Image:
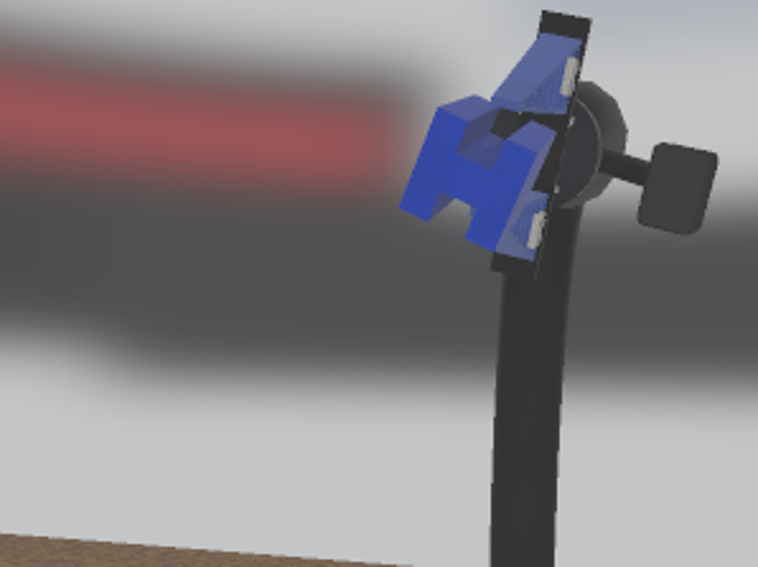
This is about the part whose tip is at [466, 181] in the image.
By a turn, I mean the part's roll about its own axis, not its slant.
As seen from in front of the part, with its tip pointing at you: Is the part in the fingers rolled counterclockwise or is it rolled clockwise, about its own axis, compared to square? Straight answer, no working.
Clockwise
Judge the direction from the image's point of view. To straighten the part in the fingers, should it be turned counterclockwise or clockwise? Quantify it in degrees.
Counterclockwise, 13 degrees
